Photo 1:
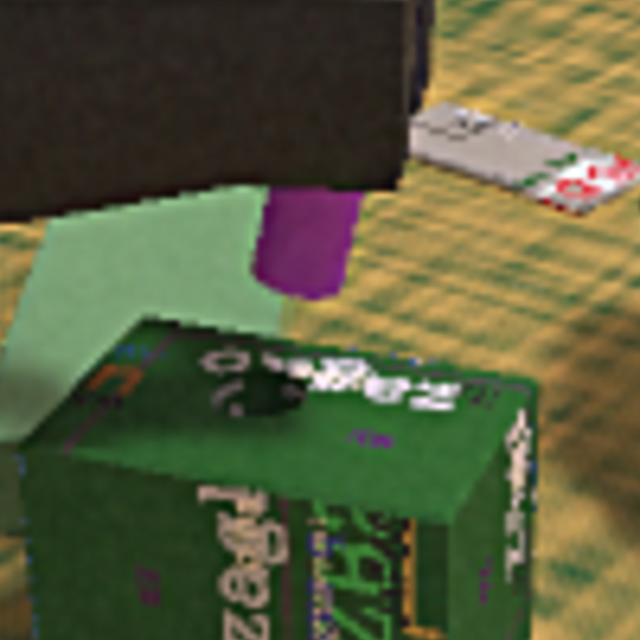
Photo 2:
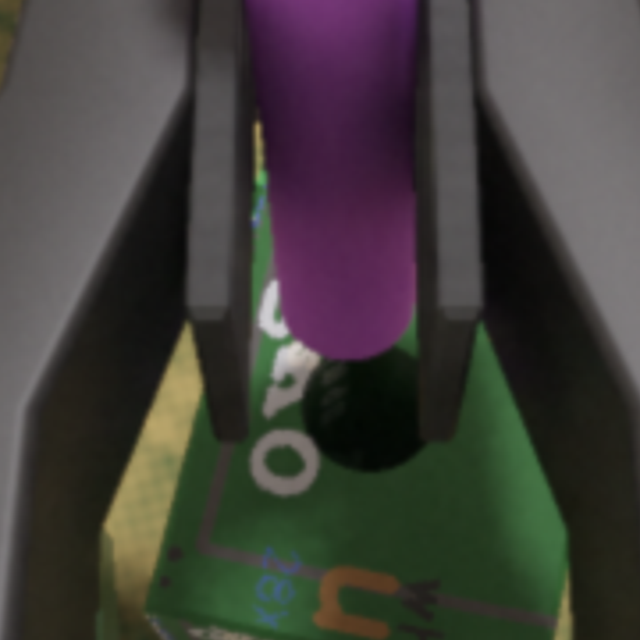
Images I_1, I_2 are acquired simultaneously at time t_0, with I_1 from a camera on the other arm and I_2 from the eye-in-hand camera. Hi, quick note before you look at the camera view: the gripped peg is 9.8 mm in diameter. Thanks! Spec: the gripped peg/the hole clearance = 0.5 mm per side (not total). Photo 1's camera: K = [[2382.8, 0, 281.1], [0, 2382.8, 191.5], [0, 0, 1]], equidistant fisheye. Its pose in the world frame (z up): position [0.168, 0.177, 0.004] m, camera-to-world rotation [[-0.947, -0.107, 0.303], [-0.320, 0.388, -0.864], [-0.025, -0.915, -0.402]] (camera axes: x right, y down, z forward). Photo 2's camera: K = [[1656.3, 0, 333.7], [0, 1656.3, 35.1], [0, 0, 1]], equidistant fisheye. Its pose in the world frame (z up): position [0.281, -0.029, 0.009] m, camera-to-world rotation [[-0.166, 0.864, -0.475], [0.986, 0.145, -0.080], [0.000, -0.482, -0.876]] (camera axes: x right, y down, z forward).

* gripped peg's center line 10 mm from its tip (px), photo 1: [315, 191]
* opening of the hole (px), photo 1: [257, 392]
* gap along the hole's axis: 1.3 cm
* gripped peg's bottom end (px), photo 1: [296, 277]
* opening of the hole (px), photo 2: [369, 406]

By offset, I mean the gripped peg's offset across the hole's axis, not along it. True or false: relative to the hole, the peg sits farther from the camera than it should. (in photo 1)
True

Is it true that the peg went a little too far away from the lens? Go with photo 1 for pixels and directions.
Yes

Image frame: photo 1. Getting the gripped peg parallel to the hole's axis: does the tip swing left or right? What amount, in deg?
12.7 degrees right

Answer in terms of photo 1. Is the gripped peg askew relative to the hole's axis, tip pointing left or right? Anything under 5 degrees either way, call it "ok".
left
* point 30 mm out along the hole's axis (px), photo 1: [248, 131]
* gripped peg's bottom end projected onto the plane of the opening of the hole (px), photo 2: [346, 355]
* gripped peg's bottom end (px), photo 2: [347, 301]
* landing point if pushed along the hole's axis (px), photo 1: [299, 386]
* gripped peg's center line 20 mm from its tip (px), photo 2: [338, 131]
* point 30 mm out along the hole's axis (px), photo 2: [379, 272]
